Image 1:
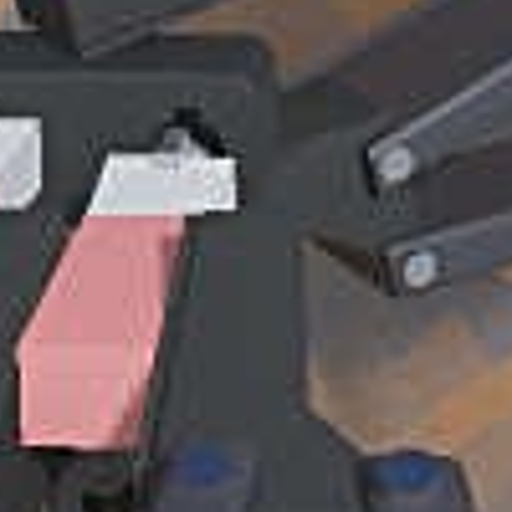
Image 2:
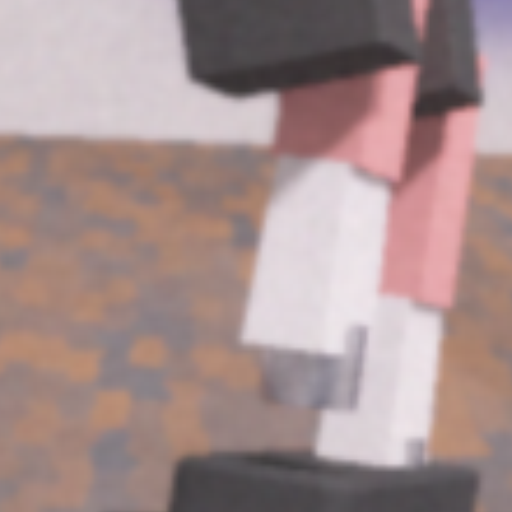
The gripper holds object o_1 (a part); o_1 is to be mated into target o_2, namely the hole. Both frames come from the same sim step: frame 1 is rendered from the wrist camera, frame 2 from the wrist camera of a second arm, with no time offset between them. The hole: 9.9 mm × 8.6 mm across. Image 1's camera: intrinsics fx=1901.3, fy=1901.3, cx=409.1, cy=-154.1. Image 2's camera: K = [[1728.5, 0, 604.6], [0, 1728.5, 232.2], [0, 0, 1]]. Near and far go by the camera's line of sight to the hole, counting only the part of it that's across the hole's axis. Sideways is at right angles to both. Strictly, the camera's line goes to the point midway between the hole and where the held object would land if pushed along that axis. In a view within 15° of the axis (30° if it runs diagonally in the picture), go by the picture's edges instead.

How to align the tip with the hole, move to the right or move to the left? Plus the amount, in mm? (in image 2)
0.0 mm
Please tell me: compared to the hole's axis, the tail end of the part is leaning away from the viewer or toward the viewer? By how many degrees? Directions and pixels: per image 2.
0°
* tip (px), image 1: (179, 174)
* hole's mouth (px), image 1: (187, 155)
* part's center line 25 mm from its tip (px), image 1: (140, 269)
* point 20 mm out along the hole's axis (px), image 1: (158, 225)
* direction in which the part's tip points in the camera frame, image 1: [0.03, -0.19, 0.98]
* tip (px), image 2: (299, 405)
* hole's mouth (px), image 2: (290, 465)
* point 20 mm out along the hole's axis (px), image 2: (323, 253)
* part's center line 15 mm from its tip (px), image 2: (324, 246)
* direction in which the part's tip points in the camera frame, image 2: [-0.14, 0.99, -0.08]
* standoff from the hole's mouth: 5.6 mm
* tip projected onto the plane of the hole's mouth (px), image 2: (290, 465)
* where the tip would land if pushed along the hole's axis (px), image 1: (187, 155)
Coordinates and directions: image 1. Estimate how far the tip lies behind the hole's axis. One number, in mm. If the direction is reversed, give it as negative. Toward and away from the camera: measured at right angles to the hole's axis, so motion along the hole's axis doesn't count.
0.0
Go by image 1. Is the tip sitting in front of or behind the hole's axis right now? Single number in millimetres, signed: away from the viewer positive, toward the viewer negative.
0.0
